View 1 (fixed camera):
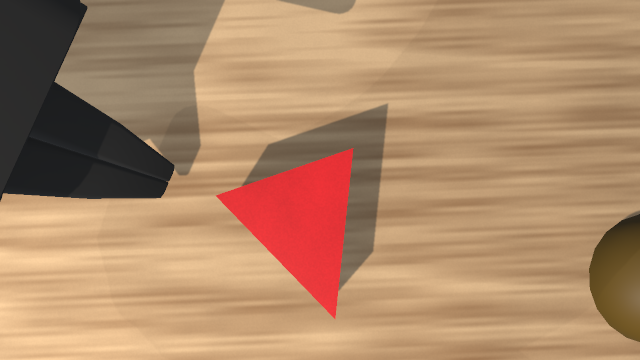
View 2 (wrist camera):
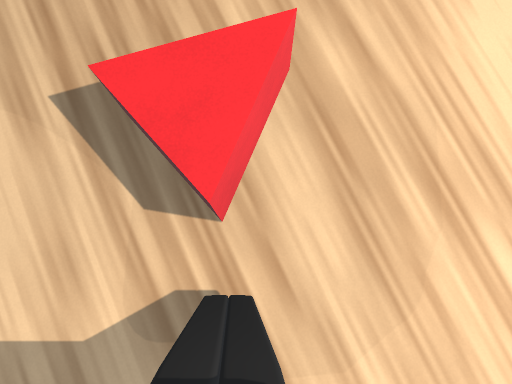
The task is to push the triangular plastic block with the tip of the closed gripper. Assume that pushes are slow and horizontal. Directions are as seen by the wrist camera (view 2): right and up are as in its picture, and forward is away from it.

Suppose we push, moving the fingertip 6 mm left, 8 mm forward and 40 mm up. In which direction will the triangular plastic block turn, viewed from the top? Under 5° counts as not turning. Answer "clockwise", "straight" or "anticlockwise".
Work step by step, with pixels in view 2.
The push goes from [228, 300] to [211, 165].
In view 2, it goes mostly up.
The center of mass is at [206, 114].
The push's line passes through the center of mass.
Pushing up, through the center of mass, slides it with almost no turn.
Answer: straight
